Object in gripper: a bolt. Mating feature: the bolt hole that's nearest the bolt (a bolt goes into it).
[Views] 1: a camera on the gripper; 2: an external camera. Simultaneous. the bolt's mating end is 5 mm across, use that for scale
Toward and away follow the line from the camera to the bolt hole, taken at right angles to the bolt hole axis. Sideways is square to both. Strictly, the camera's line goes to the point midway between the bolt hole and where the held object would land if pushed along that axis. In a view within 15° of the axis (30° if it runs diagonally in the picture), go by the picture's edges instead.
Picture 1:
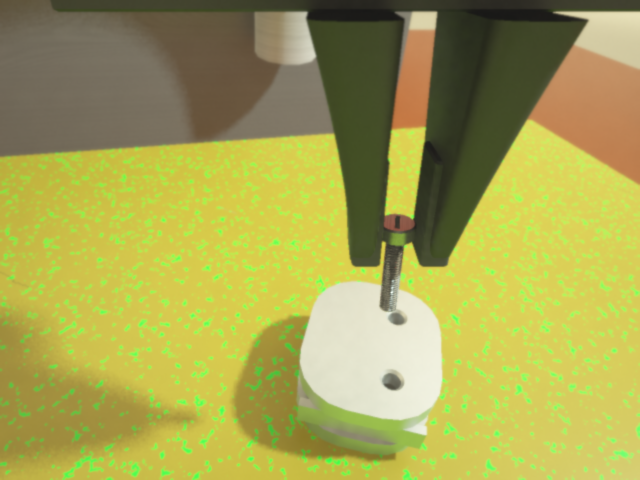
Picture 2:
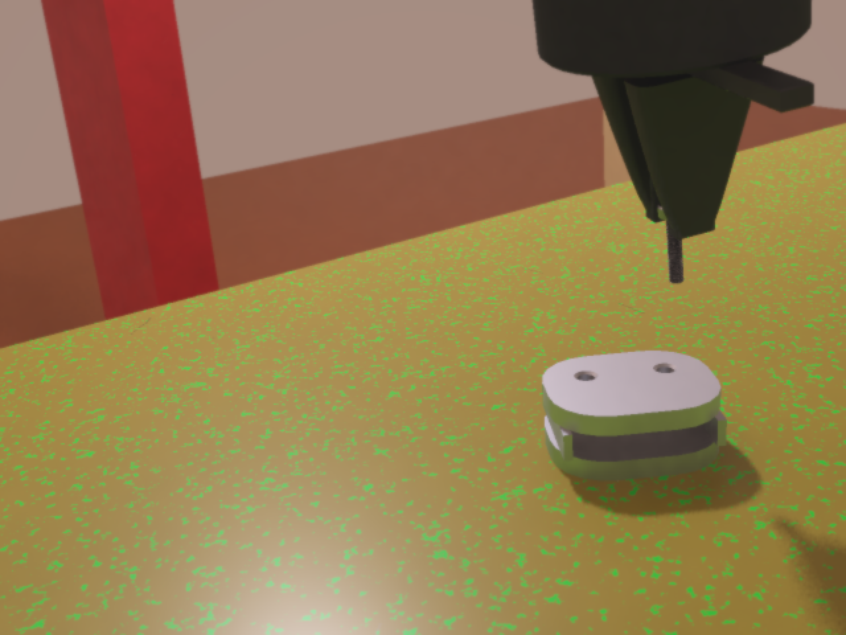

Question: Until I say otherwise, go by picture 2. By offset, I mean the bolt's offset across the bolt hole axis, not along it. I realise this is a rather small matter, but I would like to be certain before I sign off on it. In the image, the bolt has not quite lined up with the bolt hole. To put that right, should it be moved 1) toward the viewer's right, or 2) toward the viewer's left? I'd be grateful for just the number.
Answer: 2
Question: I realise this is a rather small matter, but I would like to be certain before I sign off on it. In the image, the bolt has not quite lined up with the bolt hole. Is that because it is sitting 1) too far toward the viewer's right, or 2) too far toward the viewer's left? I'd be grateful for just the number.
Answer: 1
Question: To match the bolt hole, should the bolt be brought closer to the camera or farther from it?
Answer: Farther
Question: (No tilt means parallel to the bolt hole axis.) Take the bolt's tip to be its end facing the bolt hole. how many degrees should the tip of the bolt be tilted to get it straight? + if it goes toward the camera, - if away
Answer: +7°
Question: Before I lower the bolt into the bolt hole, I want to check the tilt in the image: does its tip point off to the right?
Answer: Yes
